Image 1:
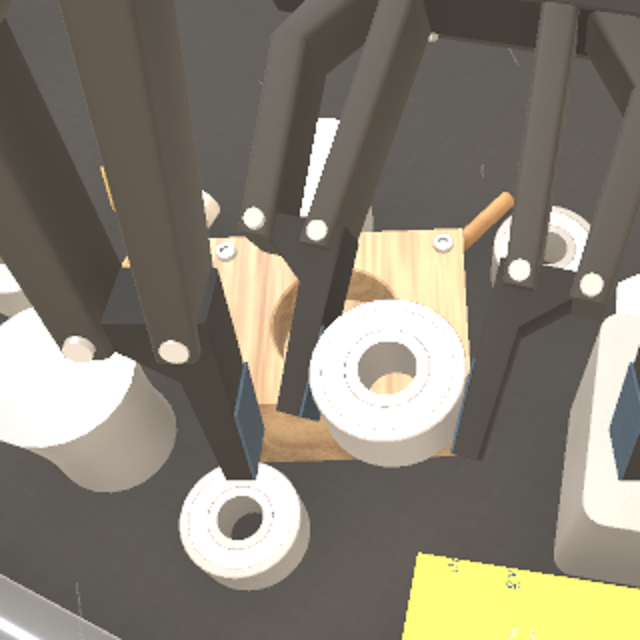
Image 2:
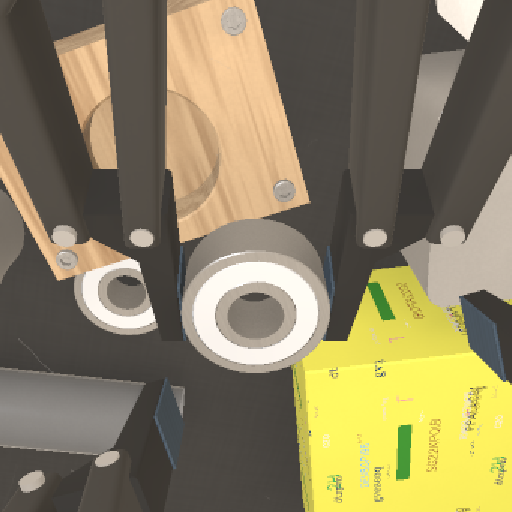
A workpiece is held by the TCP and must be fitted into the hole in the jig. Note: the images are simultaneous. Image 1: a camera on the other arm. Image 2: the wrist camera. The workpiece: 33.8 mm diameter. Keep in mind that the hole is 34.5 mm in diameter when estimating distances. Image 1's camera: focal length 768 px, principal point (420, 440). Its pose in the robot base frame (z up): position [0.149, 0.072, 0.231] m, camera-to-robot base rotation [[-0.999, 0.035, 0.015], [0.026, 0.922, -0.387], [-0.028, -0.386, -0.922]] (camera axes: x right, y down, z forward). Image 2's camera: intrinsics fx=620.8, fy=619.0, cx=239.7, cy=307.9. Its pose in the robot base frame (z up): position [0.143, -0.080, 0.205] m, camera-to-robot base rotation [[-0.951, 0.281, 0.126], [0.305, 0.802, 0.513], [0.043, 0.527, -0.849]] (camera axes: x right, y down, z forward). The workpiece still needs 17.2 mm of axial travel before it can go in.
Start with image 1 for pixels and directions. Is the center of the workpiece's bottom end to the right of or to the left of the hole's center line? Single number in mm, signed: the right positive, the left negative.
10.6
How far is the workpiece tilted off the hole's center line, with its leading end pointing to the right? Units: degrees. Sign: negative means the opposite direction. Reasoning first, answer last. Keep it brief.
Leading end at (395, 397)
10 mm back along its center line: (390, 379)
If it were straight, that would be at (392, 378)
The difference has a component of 2.6 px to the left
At about 4.57 px/mm, that's 2.6 / 4.57 = 0.6 mm
Its rear end leans asin(0.6 / 10) = 3° that way, so its leading end points to the right
So: 3
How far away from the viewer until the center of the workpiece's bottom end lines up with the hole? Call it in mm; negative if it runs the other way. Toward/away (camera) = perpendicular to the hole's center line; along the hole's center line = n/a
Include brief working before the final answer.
Image 1: leading end at (395, 397), hole at (336, 322)
Image 2: leading end at (254, 280), hole at (150, 160)
Let g be the gap along the axis, d the offset away from image 1's camera, and s the offset to the right in image 1
s ≈ 10.6 mm
In image 1 it looks -19.7 mm out along the axis: 0.53 g + 0.84 d - 0.04 s = -19.7
In image 2 it looks 21.0 mm out along the axis: 0.33 g - 0.67 d - 0.67 s = 21.0
Solving: g = 16.9 mm, d = -33.6 mm
So: 33.6
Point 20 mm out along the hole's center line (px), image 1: (326, 279)
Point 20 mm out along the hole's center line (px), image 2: (143, 190)
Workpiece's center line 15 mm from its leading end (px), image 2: (255, 314)
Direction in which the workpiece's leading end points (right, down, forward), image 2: [0.00, -0.56, 0.83]
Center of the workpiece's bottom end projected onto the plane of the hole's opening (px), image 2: (250, 249)
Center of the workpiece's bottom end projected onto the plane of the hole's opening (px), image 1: (399, 427)
